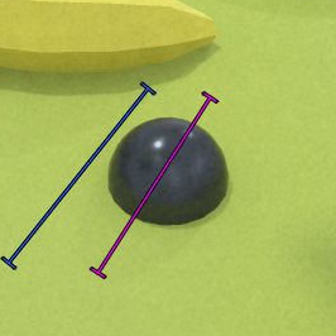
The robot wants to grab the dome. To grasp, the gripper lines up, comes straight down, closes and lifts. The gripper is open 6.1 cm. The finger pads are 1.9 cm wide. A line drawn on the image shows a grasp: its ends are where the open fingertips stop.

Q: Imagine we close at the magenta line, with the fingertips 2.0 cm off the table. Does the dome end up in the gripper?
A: No.
